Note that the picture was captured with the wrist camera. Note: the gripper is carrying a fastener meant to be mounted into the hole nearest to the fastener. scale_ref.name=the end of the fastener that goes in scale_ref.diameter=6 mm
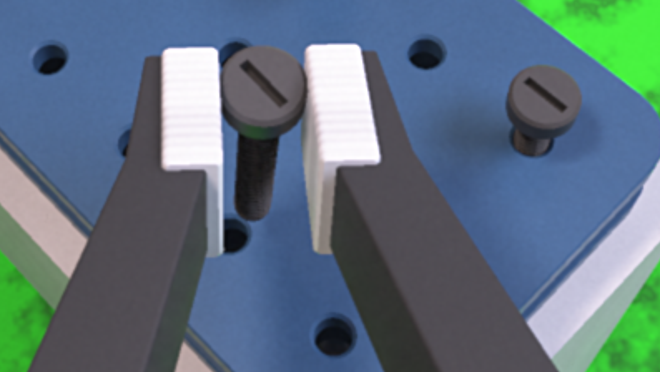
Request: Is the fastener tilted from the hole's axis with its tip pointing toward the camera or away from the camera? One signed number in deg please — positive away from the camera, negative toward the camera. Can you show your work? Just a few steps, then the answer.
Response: Tip at (252, 204)
30 mm back along its center line: (259, 127)
If it were straight, that would be at (237, 121)
The difference has a component of 9.5 px toward the camera
At about 6.63 px/mm, that's 9.5 / 6.63 = 1.4 mm
Its top leans asin(1.4 / 30) = 3° that way, so its tip points away from the camera
So: 3
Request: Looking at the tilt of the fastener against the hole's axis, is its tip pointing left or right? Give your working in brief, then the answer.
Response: Tip at (252, 204)
30 mm back along its center line: (259, 127)
If it were straight, that would be at (237, 121)
The difference has a component of 20.2 px right
At about 7.35 px/mm, that's 20.2 / 7.35 = 2.7 mm
Its top leans asin(2.7 / 30) = 5° that way, so its tip points left
So: left
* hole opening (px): (229, 234)
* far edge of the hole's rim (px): (225, 216)
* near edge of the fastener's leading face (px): (255, 221)
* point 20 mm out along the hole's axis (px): (218, 187)
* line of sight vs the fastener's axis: 20°
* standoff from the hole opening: 11.3 mm
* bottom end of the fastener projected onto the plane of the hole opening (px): (256, 230)
